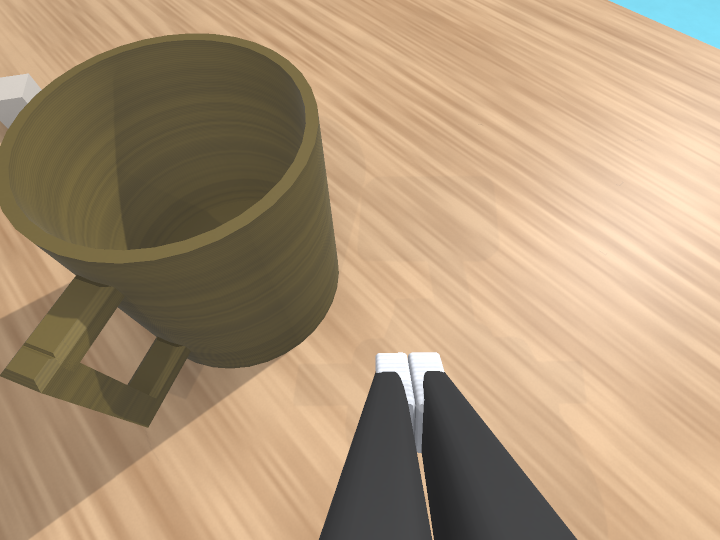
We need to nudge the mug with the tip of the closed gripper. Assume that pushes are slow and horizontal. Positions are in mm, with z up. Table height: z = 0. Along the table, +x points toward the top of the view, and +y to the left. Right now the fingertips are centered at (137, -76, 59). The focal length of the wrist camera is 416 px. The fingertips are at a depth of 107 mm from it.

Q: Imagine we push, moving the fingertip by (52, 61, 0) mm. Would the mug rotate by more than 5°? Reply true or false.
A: false

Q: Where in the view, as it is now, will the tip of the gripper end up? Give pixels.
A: (207, 213)
